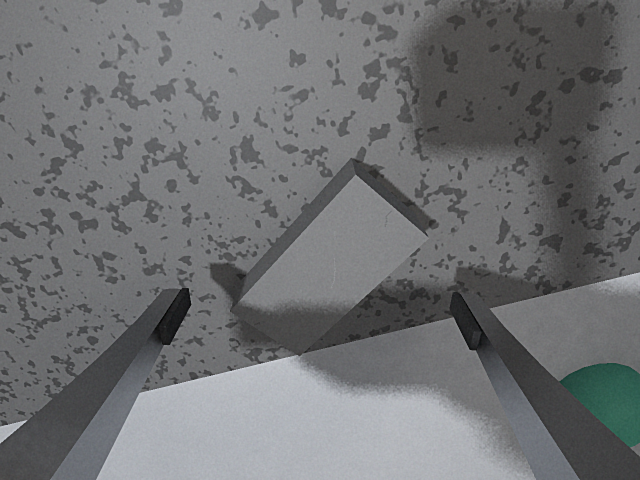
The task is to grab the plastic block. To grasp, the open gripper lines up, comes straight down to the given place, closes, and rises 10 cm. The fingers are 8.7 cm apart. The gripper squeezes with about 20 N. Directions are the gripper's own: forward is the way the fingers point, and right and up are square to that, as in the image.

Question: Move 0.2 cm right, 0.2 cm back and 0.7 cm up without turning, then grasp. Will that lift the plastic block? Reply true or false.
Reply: false

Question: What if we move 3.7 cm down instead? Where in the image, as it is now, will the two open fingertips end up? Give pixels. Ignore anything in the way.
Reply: (204, 377) and (434, 381)
